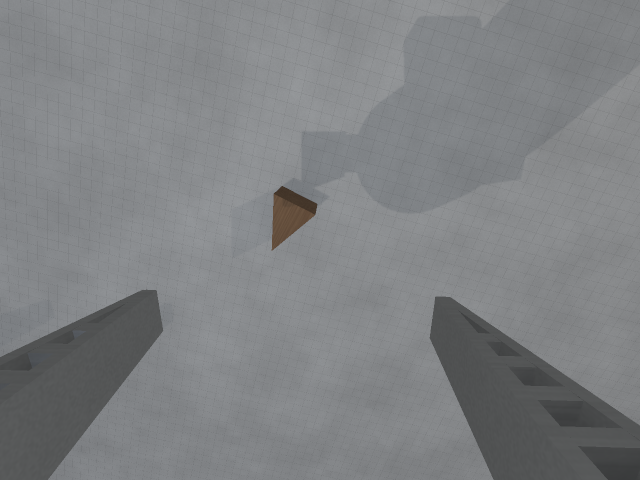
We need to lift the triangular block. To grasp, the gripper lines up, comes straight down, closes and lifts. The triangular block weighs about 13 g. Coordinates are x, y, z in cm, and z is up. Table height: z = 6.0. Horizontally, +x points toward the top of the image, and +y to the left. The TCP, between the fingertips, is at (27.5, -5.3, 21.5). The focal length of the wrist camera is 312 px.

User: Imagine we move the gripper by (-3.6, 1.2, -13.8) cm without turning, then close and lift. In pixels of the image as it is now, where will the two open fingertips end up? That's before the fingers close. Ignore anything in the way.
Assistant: (243, 259) and (356, 261)

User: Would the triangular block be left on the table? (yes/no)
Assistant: yes

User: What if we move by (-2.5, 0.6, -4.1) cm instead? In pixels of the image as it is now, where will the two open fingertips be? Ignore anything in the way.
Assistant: (199, 312) and (385, 316)

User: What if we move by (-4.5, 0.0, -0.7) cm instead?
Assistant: (186, 404) and (414, 411)

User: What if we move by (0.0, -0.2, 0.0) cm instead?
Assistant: (167, 311) and (439, 317)

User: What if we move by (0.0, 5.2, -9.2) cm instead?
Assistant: (153, 231) and (297, 234)
